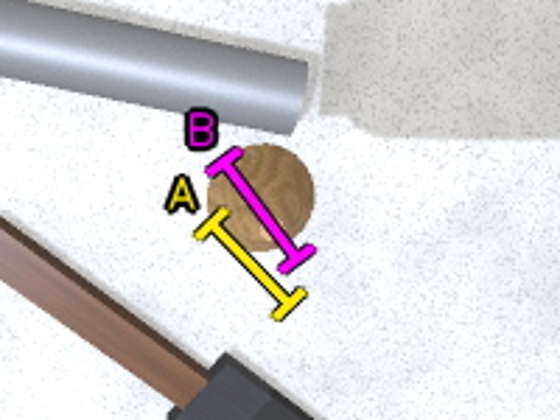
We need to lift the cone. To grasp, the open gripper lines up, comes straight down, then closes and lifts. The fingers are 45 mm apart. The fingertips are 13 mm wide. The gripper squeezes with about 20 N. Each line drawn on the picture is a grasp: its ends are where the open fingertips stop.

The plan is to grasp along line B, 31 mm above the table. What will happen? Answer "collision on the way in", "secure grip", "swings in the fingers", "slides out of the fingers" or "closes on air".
secure grip
